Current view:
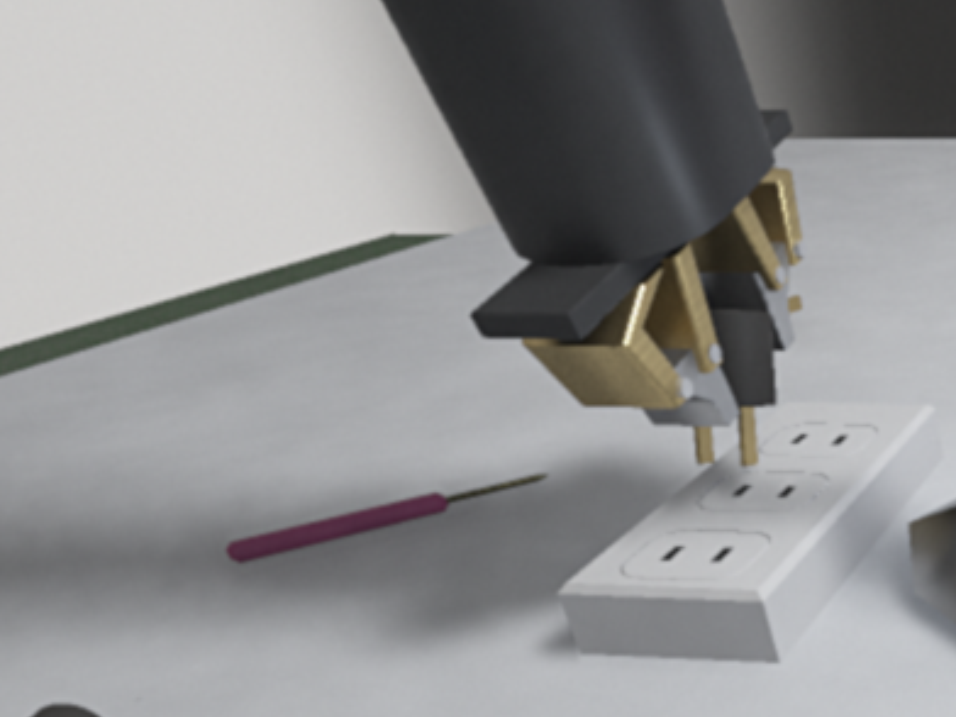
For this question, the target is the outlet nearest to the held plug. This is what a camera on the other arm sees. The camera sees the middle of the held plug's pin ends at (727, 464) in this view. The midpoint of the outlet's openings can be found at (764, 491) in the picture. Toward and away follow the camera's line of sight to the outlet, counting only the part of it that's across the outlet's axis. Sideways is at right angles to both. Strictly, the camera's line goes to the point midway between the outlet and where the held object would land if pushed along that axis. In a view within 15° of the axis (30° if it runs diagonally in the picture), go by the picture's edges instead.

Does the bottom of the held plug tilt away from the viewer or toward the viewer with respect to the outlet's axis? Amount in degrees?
Toward, 15 degrees

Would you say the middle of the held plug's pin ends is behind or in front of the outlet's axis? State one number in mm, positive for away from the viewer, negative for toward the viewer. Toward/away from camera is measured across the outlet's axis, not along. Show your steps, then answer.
Bottom at (727, 464), outlet at (764, 491)
Gap along the axis ≈ 7.4 mm
Pushed straight in, it lands at (734, 489)
Its miss has a component of 6.7 px away from the viewer
Scale that way ≈ 1.42 px/mm
Offset = 6.7 / 1.42 = 4.7 mm
=> 4.7

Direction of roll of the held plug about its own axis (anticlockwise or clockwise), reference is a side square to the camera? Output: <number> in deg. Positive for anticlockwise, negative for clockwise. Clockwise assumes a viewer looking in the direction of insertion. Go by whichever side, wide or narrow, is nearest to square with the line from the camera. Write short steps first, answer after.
Across its bottom, its midline runs from (703, 463) to (752, 465)
Square to the camera, that would run from (698, 464) to (756, 464)
So it's rolled about 31° clockwise
=> -31

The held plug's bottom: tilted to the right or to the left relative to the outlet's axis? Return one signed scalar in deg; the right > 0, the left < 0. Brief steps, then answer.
Bottom at (727, 464)
30 mm back along its center line: (718, 349)
If it were straight, that would be at (697, 355)
The difference has a component of 22.0 px to the right
At about 4.16 px/mm, that's 22.0 / 4.16 = 5.3 mm
Its tail end leans asin(5.3 / 30) = 10° that way, so its bottom points to the left
=> -10

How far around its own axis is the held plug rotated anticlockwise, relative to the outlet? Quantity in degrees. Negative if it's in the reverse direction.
-2

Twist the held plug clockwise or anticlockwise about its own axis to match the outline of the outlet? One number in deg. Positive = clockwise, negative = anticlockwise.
-2

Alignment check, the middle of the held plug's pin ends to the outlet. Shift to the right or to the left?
Right

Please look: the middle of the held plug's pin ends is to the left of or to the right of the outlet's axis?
Left
